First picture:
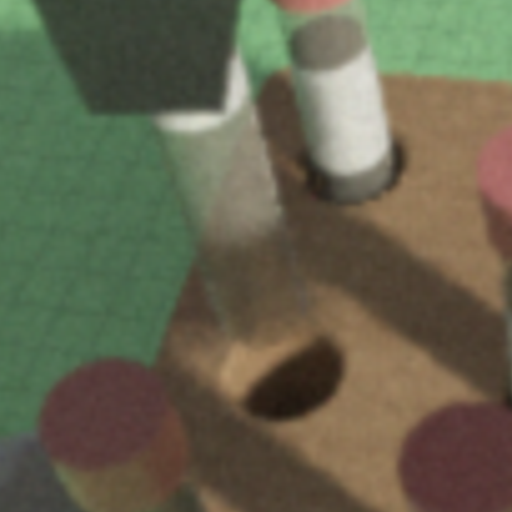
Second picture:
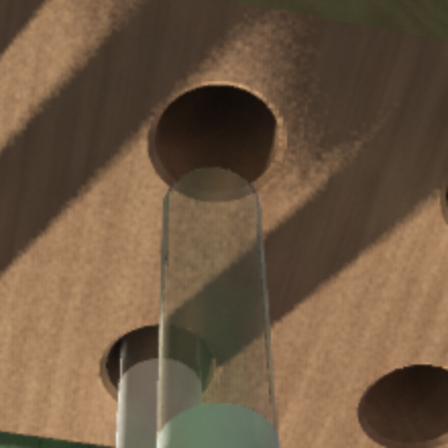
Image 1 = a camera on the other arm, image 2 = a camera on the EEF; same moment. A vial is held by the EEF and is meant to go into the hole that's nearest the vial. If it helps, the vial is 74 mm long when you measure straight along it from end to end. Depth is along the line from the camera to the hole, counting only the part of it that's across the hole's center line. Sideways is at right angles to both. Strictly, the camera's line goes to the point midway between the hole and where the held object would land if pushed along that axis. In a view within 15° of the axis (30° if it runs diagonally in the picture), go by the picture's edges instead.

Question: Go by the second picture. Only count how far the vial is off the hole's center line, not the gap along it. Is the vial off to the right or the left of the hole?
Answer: It's off to the left.

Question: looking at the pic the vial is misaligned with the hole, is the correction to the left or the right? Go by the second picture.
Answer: to the right

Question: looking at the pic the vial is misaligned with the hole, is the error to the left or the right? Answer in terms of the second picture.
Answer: to the left
